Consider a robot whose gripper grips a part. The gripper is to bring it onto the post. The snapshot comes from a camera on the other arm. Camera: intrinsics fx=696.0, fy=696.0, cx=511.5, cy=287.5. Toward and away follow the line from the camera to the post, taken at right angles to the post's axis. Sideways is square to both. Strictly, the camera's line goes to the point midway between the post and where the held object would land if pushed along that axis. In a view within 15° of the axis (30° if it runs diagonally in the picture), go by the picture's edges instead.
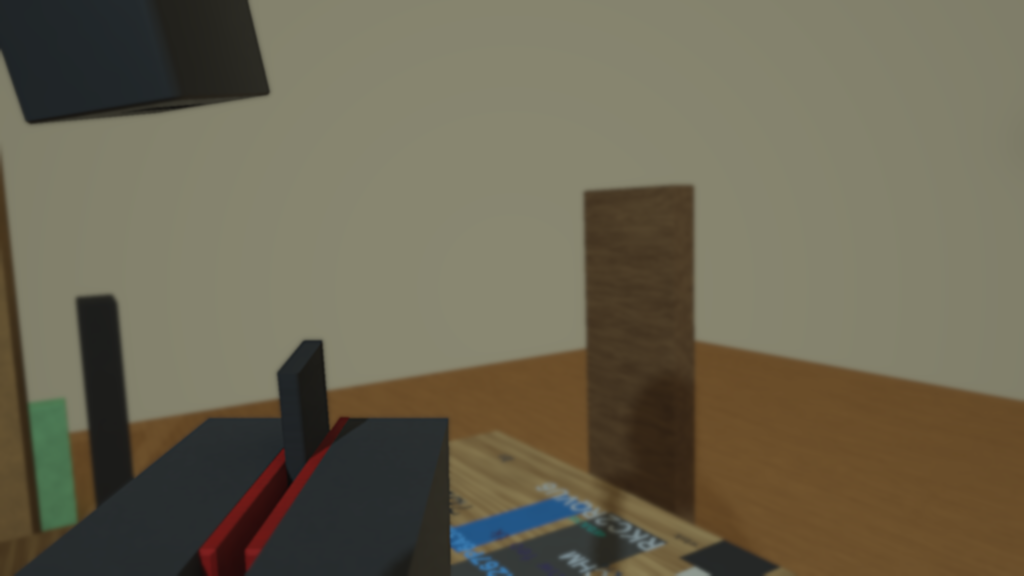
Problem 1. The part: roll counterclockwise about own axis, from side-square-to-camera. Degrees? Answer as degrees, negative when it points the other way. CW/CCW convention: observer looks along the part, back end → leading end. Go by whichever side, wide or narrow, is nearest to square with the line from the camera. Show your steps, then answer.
Across its leading end, its midline runs from [98, 119] to [234, 96]
Square to the camera, that would run from [86, 119] to [239, 97]
So it's rolled about 27° clockwise
Answer: -27
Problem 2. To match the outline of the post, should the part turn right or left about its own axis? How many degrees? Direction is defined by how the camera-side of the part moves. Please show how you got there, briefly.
Across its leading end, its midline runs from [98, 119] to [234, 96]
Matched to the post, that would run from [97, 119] to [234, 96]
So it's rolled about 1° left
Answer: Right, 1°
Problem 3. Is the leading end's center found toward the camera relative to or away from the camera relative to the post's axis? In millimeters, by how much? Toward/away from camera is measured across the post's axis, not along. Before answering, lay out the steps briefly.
Leading end at [166, 108], post at [301, 355]
Gap along the axis ≈ 28.1 mm
Pushed straight on, it lands at [201, 370]
Its miss has a component of 1.4 px toward the camera
Scale that way ≈ 3.12 px/mm
Offset = 1.4 / 3.12 = 0.4 mm
Answer: Toward, 0.4 mm
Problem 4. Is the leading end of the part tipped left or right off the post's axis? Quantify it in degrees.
Right, 8°
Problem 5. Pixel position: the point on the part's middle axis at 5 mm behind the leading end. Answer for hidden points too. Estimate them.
[151, 55]
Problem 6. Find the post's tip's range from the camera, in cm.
8.5 cm
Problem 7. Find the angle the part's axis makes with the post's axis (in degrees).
9°
